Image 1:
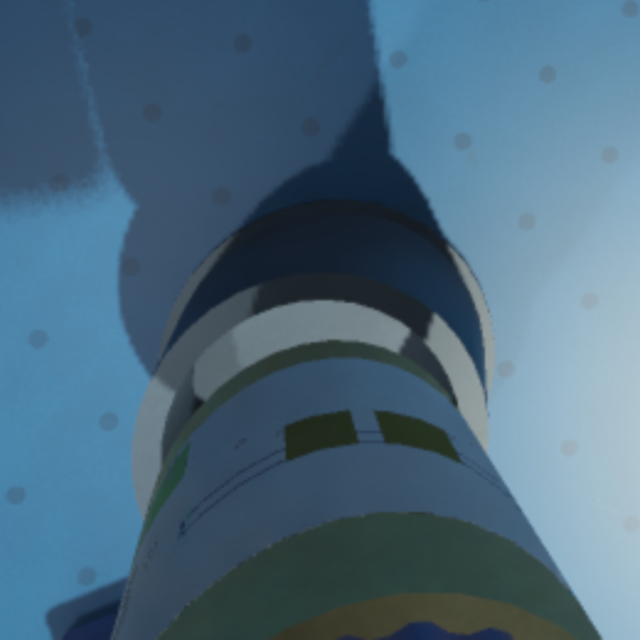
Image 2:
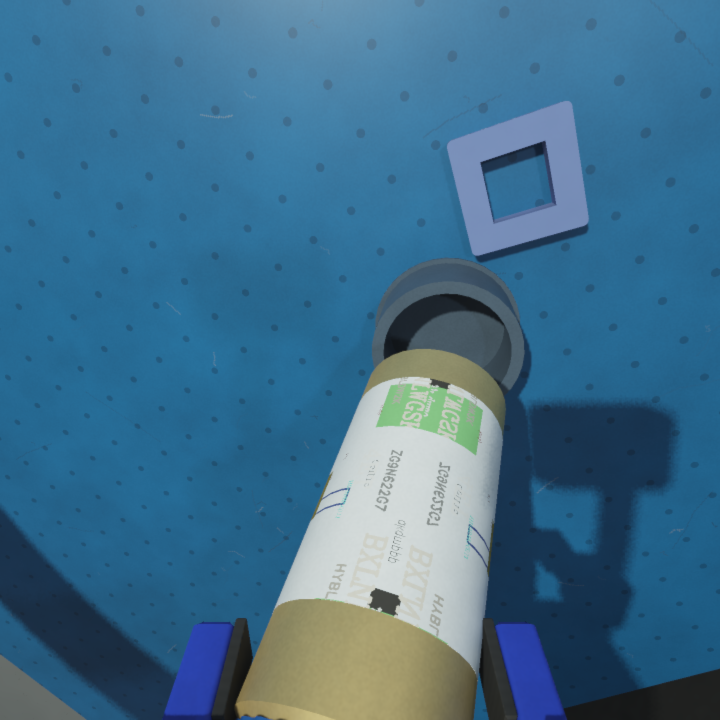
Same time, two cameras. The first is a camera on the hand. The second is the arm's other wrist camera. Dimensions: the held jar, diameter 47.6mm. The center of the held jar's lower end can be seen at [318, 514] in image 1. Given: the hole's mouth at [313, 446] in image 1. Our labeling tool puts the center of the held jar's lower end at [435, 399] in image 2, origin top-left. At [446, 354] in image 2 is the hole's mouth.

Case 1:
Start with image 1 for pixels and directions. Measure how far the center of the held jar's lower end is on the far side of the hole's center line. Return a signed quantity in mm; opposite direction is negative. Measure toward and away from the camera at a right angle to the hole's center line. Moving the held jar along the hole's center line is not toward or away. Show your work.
Image 1: leading end at [318, 514], hole at [313, 446]
Image 2: leading end at [435, 399], hole at [446, 354]
Let g be the gap along the axis, d the offset away from image 1's camera, and s the offset to the right in image 1
s ≈ 2.6 mm
In image 1 it looks 8.5 mm out along the axis: 0.5 g + 0.87 d - 0.01 s = 8.5
In image 2 it looks 15.5 mm out along the axis: 0.41 g - 0.88 d - 0.24 s = 15.5
Solving: g = 27.0 mm, d = -5.7 mm
So: -5.7

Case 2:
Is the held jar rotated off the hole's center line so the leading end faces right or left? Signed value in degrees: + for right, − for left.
-5

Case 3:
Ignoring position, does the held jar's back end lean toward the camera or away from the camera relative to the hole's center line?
toward

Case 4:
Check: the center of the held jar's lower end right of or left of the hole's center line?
right
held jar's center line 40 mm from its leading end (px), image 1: [333, 625]
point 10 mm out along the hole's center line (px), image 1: [306, 481]
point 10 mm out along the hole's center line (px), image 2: [446, 365]
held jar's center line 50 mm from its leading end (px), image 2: [402, 525]
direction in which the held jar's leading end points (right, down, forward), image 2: [0.28, -0.64, 0.72]
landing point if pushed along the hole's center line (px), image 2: [436, 365]
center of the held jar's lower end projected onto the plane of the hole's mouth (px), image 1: [335, 414]

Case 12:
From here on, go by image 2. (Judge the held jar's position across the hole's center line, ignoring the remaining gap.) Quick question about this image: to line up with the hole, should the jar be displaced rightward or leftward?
It should be displaced rightward.

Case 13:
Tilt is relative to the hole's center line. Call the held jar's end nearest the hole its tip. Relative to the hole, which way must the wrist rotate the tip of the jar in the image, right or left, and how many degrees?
Left, 9 degrees

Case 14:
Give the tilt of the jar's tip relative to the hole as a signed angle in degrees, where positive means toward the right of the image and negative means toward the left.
+9°
